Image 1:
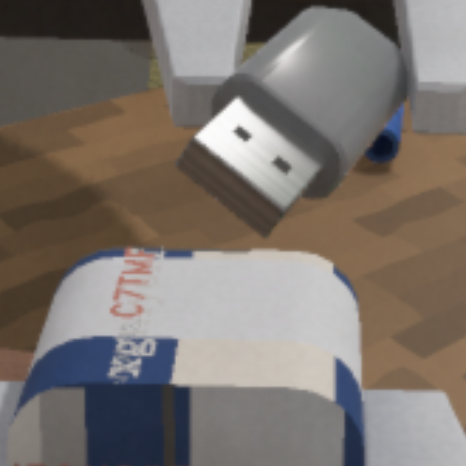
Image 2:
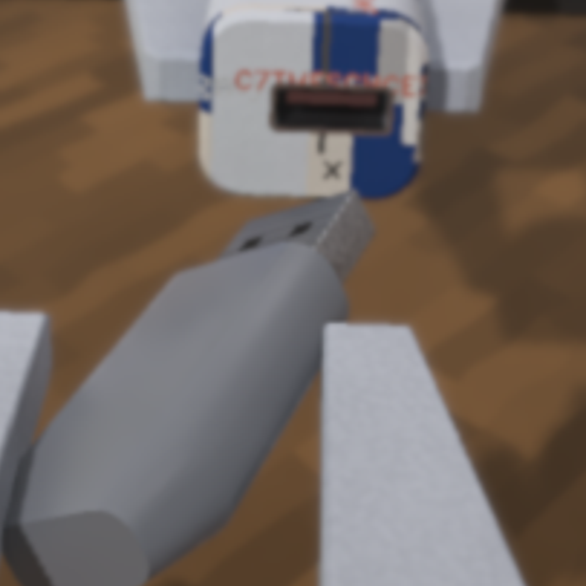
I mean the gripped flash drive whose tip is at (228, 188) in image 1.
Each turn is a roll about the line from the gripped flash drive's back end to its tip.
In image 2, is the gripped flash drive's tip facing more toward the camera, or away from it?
away
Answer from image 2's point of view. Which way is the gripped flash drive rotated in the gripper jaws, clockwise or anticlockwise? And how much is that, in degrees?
30° anticlockwise
